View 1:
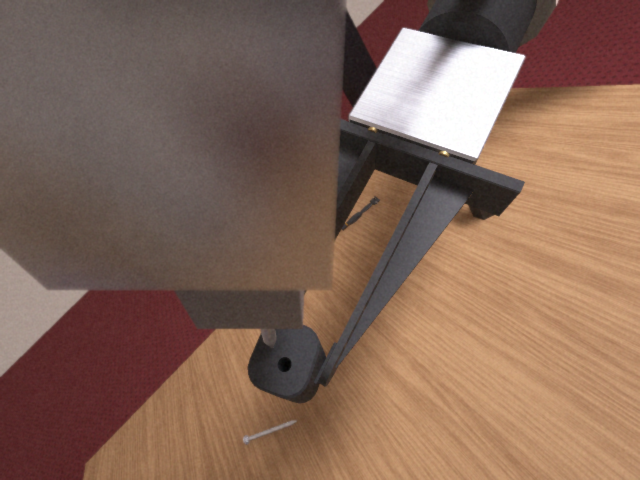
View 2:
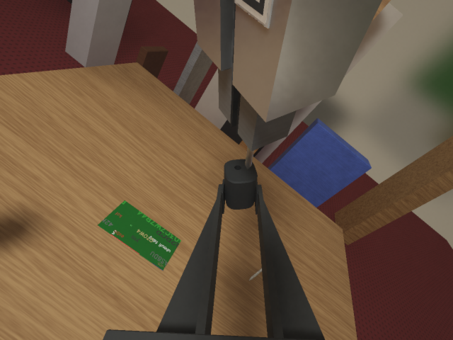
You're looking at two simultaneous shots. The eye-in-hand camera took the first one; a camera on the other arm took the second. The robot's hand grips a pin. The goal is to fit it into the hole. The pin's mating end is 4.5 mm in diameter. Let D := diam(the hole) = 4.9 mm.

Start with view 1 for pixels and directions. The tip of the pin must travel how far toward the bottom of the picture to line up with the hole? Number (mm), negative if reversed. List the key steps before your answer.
Leading end at (272, 347), hole at (284, 364)
Gap along the axis ≈ 0.6 mm
Pushed straight in, it lands at (272, 347)
Its miss has a component of 17.2 px toward the top of the picture
Scale that way ≈ 3.02 px/mm
Offset = 17.2 / 3.02 = 5.7 mm
So: 5.7
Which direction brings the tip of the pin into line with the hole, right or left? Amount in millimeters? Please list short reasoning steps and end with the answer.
Leading end at (272, 347), hole at (284, 364)
Gap along the axis ≈ 0.6 mm
Pushed straight in, it lands at (272, 347)
Its miss has a component of 13.0 px left
Scale that way ≈ 2.83 px/mm
Offset = 13.0 / 2.83 = 4.6 mm
So: 4.6 mm right
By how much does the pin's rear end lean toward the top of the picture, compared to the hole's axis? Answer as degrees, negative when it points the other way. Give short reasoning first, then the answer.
Leading end at (272, 347)
10 mm back along its center line: (268, 334)
If it were straight, that would be at (265, 340)
The difference has a component of 6.8 px toward the top of the picture
At about 3.14 px/mm, that's 6.8 / 3.14 = 2.2 mm
Its rear end leans asin(2.2 / 10) = 13° that way, so its leading end points toward the bottom of the picture
So: 13
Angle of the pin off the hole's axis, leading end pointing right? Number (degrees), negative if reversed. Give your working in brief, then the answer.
Leading end at (272, 347)
10 mm back along its center line: (268, 334)
If it were straight, that would be at (265, 340)
The difference has a component of 2.8 px right
At about 3.01 px/mm, that's 2.8 / 3.01 = 0.9 mm
Its rear end leans asin(0.9 / 10) = 5° that way, so its leading end points left
So: -5
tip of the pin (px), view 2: (247, 169)
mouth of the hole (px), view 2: (237, 167)
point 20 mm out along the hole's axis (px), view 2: (238, 145)
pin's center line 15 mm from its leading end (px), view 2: (249, 157)
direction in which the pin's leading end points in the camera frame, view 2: [-0.01, 0.55, 0.83]
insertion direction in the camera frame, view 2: [0.00, 0.73, 0.68]
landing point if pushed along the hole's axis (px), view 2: (247, 170)
